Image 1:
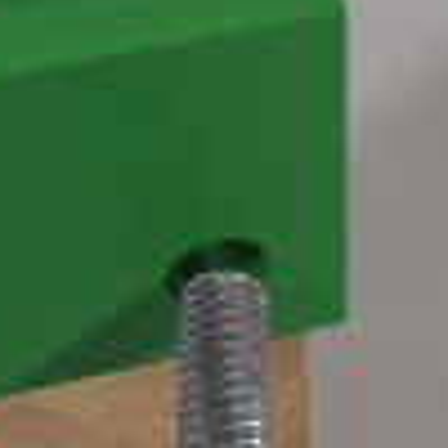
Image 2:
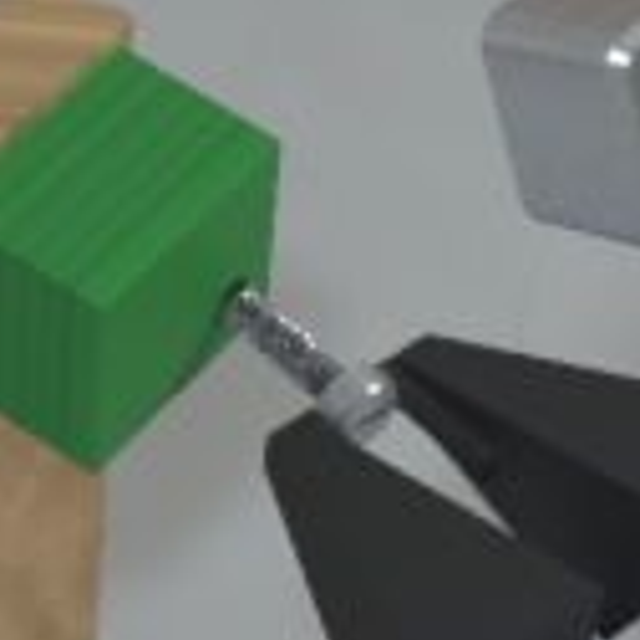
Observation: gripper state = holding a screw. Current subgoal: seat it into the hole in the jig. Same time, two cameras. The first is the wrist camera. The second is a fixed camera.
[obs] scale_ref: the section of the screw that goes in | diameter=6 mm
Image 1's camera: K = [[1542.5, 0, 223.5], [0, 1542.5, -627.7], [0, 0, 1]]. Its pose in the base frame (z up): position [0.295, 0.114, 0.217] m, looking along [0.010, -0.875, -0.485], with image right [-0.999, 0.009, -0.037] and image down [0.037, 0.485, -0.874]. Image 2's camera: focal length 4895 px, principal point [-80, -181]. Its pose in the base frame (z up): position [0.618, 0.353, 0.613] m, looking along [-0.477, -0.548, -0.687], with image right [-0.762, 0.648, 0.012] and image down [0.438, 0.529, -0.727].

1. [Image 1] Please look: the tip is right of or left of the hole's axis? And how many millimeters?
Right, 0.1 mm
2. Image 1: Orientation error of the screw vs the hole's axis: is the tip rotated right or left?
Right
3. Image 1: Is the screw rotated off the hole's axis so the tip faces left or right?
Right
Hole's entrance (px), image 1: [218, 273]
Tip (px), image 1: [224, 294]
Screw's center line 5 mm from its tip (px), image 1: [224, 372]
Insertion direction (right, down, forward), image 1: [-0.18, -0.47, 0.86]
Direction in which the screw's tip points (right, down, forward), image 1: [0.00, -0.48, 0.88]
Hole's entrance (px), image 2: [230, 301]
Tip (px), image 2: [240, 305]
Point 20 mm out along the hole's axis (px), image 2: [351, 375]
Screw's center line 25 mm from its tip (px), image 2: [368, 417]
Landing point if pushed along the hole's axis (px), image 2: [231, 300]
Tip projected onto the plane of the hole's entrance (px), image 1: [219, 271]
